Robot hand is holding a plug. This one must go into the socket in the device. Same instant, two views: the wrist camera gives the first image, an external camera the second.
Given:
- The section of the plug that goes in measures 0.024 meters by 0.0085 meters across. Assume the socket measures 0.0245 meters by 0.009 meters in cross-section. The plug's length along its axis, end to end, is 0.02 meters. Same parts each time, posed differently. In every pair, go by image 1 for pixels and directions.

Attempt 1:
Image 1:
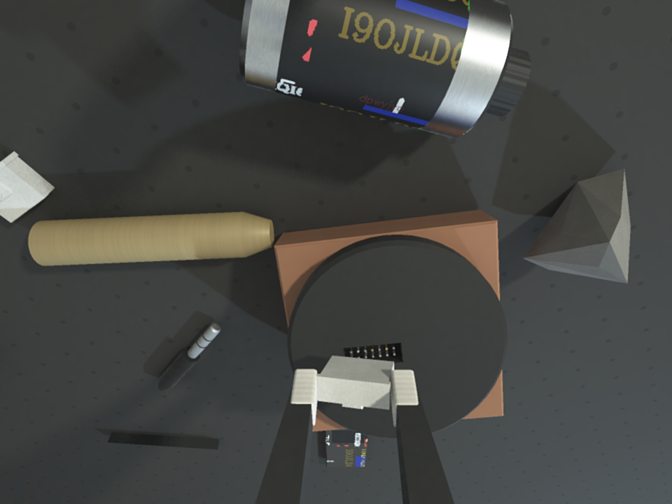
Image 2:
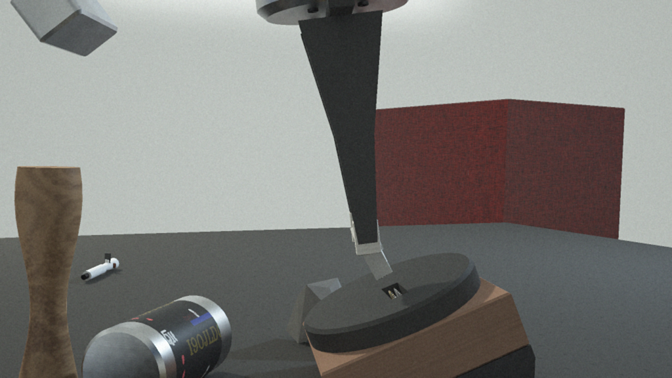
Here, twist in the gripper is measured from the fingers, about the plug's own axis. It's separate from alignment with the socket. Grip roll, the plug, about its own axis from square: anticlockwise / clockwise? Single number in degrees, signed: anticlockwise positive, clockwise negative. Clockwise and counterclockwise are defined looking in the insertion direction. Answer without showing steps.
-1
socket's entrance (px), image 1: (372, 355)

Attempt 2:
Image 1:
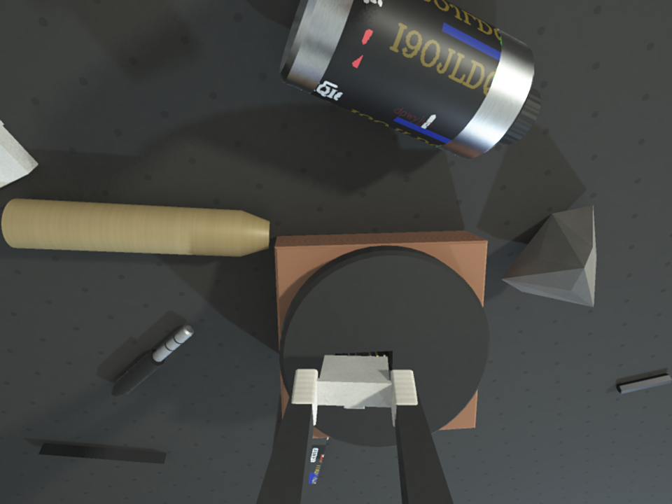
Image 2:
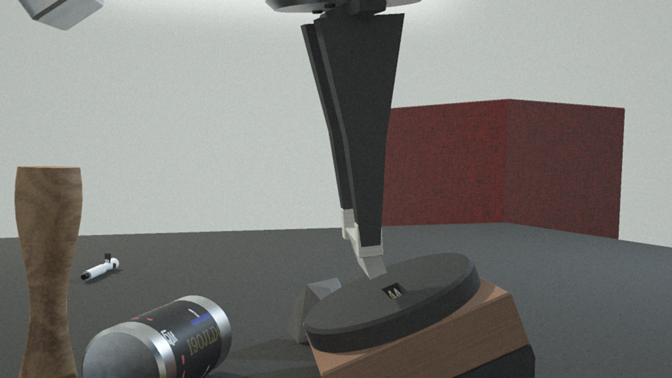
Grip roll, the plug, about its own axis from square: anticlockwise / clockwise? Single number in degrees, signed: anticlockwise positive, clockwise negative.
0
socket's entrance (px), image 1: (364, 362)

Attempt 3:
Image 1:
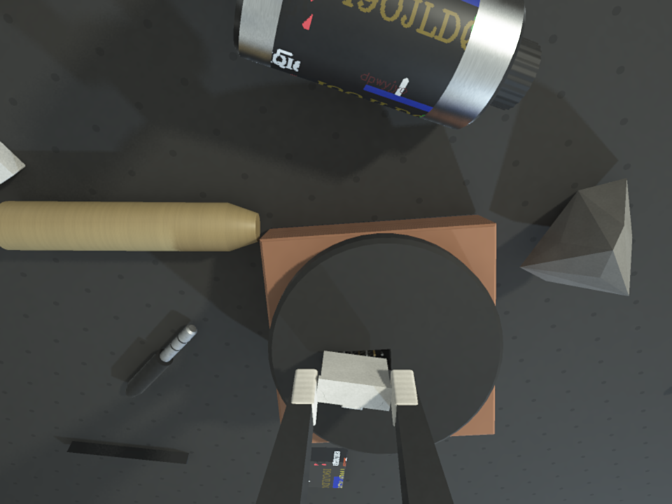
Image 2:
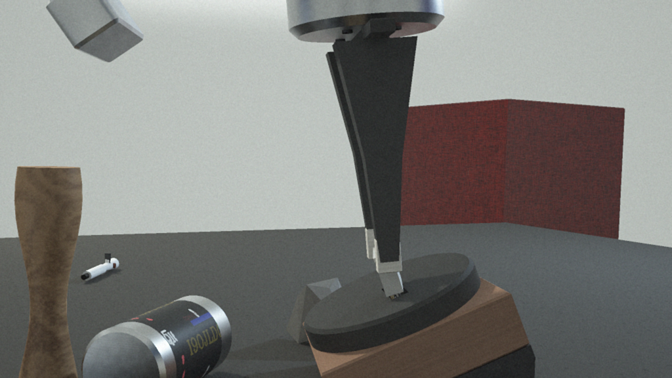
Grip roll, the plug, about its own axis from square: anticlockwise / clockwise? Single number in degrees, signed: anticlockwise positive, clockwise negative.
-8
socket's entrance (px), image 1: (359, 361)

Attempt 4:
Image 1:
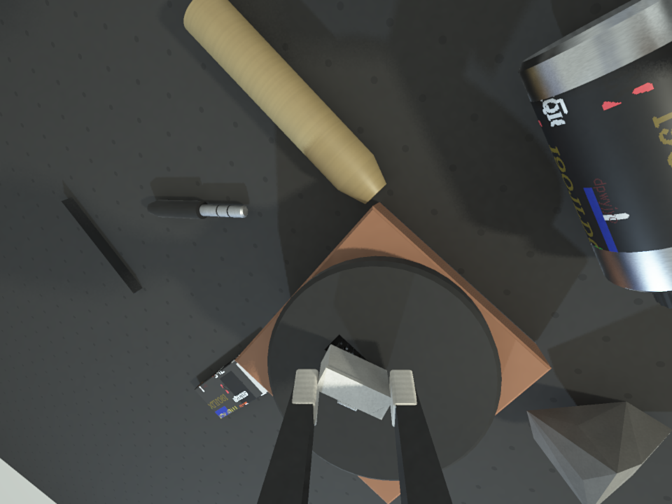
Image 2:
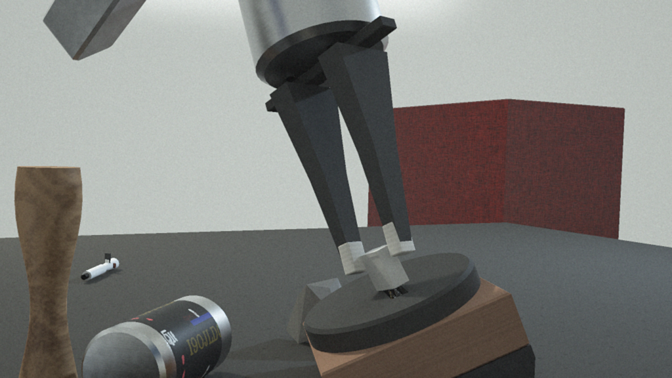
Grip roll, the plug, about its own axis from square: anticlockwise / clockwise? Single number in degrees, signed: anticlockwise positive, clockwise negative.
-26
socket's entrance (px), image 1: (354, 363)

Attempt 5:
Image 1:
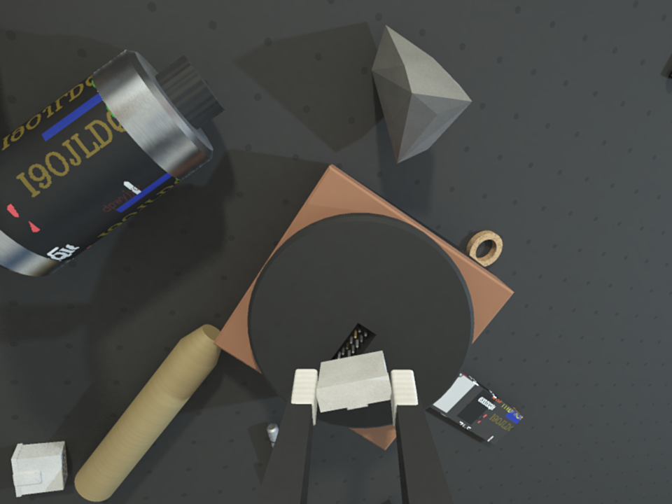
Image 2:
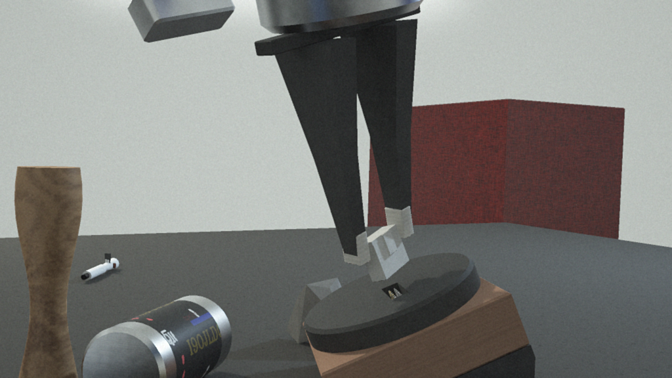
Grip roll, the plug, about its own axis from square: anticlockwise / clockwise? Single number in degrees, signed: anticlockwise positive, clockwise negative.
12
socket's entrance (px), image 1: (350, 351)

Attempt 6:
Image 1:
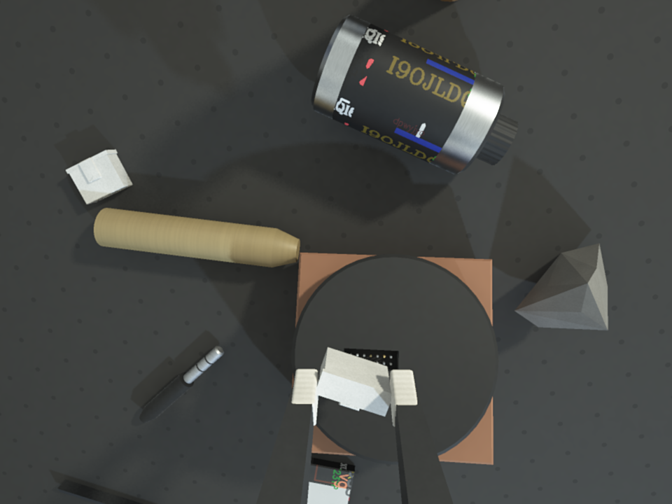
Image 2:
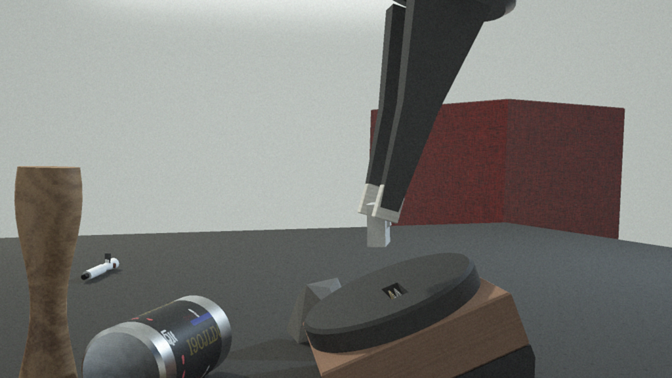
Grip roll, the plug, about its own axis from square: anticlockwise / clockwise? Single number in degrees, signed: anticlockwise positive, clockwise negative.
-19
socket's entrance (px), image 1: (370, 359)
